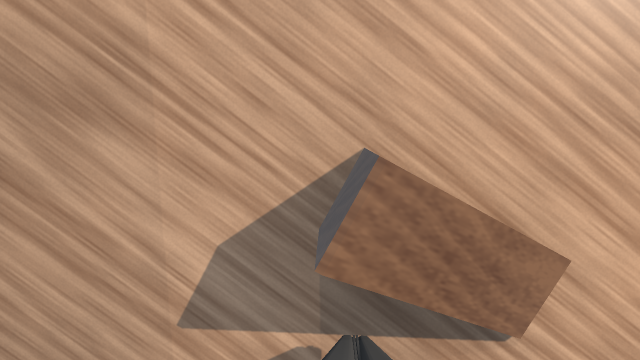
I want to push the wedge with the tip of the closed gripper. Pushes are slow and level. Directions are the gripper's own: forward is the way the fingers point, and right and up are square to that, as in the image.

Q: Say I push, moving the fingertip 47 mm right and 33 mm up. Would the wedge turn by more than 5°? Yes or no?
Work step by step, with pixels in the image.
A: The push goes from [354, 352] to [528, 249].
In the image, it goes mostly right.
The center of mass is at [423, 239].
The push's line passes below the center of mass.
Pushing right, below the center of mass, turns it counterclockwise.
Answer: Yes
